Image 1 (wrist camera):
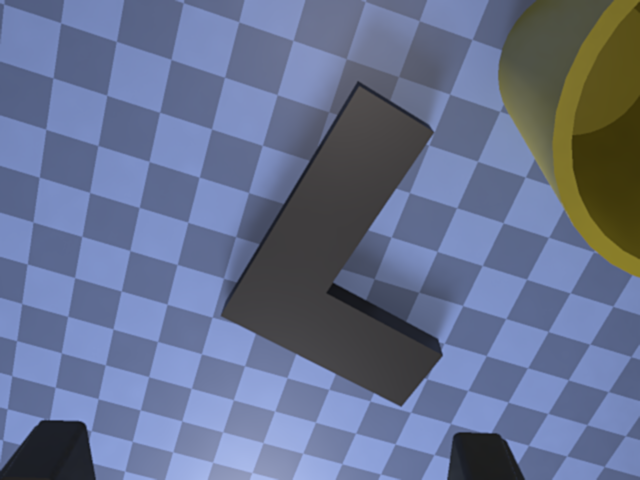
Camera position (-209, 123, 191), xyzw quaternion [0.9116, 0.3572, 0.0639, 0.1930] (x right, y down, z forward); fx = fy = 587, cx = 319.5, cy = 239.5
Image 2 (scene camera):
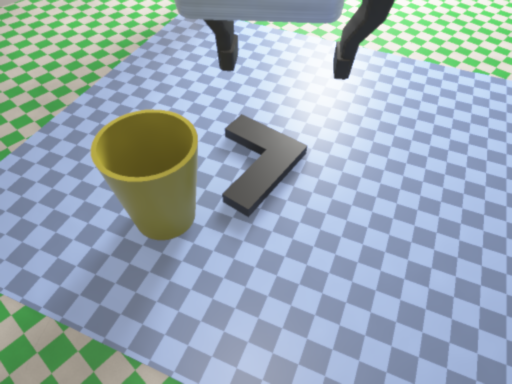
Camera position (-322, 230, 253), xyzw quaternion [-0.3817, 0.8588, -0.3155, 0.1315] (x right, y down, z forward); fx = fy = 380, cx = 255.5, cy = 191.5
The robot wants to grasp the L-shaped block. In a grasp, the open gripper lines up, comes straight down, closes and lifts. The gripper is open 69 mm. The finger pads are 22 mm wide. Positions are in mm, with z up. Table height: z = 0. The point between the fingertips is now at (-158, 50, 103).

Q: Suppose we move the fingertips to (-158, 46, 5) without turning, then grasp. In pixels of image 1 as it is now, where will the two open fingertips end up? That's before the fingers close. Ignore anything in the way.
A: (191, 263) and (386, 268)

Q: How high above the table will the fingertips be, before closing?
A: 5 mm

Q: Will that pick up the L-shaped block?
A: Yes
